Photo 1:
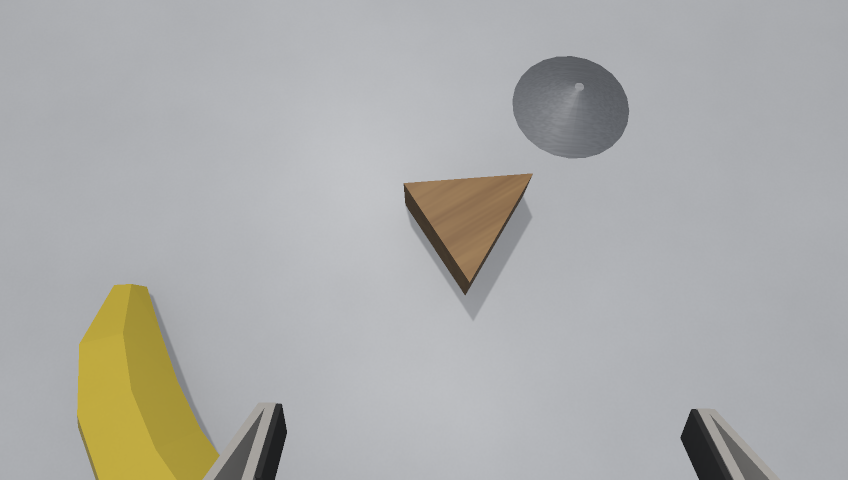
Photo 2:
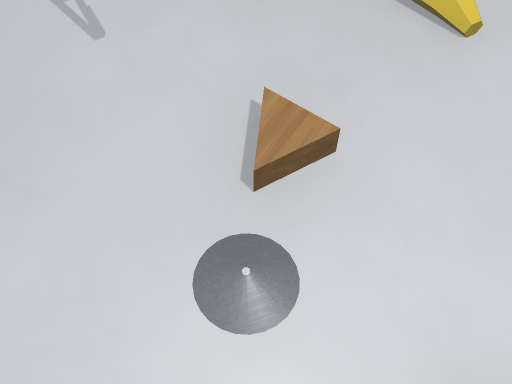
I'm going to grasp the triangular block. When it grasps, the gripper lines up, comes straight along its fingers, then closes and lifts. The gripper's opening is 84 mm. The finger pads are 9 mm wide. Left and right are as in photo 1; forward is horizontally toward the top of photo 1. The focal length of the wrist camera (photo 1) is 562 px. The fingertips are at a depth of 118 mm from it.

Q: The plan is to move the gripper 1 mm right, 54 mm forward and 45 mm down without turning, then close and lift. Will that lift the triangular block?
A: No

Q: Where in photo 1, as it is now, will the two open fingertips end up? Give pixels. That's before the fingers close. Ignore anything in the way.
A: (335, 237) and (601, 241)
